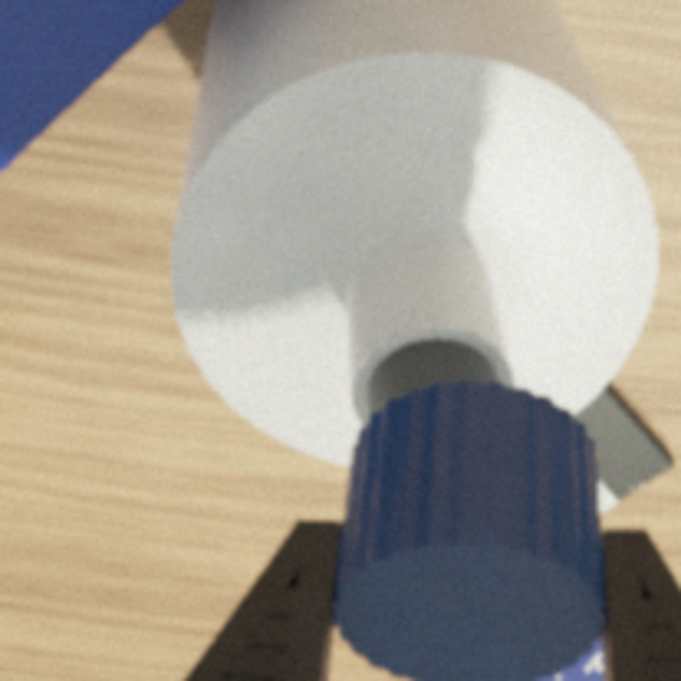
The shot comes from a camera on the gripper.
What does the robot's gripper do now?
Tilt the grasped lid's tail end 9° to the right and 10° toward the viewer, pivoting on its leading end. Shift the grasped lid 3 mm to the left. Then slide it straight on.
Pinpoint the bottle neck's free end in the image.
(433, 393)
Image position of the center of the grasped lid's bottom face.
(474, 463)
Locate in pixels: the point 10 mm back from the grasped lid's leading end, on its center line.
(471, 544)
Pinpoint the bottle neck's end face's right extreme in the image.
(514, 380)
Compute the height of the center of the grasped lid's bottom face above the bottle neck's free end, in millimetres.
13
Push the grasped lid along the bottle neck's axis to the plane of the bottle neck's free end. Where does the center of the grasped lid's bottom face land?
(460, 387)
